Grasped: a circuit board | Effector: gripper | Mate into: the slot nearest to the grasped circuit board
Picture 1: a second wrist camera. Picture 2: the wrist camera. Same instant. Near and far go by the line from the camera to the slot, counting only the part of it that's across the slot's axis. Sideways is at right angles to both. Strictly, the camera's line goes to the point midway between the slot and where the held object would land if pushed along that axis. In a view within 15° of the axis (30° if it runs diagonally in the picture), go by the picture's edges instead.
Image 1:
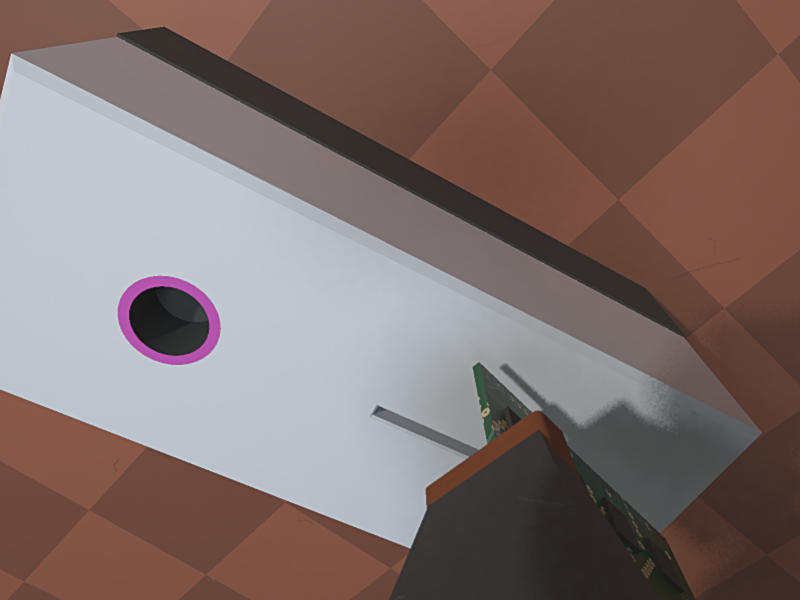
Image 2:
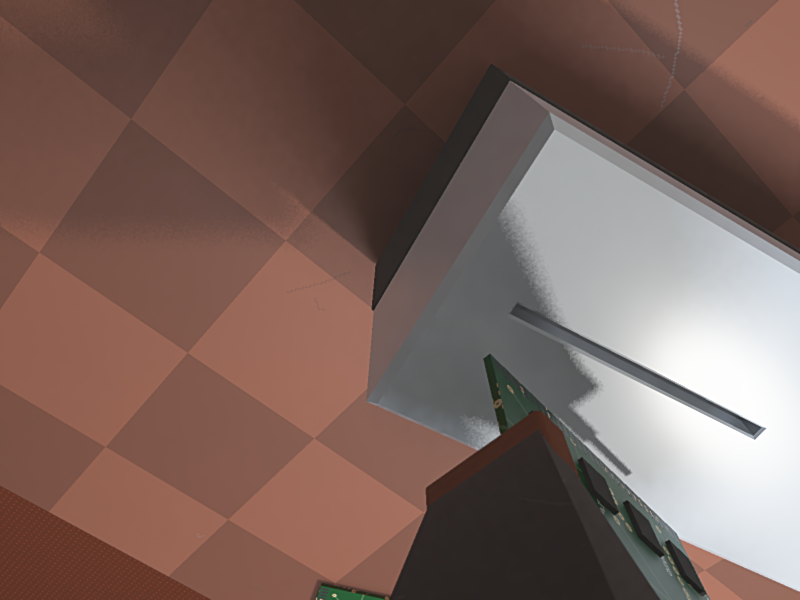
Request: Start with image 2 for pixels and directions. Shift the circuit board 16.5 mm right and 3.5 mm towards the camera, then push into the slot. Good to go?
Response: Not yet. Roll the circuit board 17.9 degrees counterclockwise, as seen from its back end. Then make that move, and push it straight in.
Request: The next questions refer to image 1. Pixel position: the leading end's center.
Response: (576, 459)
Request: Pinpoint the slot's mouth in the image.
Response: (501, 466)
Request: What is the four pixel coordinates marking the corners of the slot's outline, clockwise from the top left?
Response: (378, 407), (618, 512), (611, 519), (372, 416)
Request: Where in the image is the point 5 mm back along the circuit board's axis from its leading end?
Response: (583, 477)
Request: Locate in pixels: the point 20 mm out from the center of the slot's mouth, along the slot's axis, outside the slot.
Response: (516, 538)
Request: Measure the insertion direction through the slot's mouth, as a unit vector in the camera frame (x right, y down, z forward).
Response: [0.00, -0.45, 0.89]
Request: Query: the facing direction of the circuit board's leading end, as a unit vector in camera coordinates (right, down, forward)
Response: [0.00, -0.45, 0.89]
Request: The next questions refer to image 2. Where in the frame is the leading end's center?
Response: (587, 452)
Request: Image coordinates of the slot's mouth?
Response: (642, 374)
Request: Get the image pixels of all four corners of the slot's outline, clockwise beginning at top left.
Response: (517, 304), (763, 428), (754, 437), (510, 315)
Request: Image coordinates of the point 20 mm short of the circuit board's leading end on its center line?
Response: (620, 532)
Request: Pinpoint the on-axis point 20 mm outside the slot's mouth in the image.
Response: (683, 439)
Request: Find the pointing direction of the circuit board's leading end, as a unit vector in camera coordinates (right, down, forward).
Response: [0.00, -0.45, 0.89]
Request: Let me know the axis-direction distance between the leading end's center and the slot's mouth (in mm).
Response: 10.4 mm
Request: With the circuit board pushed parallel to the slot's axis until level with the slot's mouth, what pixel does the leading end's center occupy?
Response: (573, 419)
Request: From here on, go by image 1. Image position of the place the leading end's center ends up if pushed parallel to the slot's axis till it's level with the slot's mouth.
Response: (564, 425)
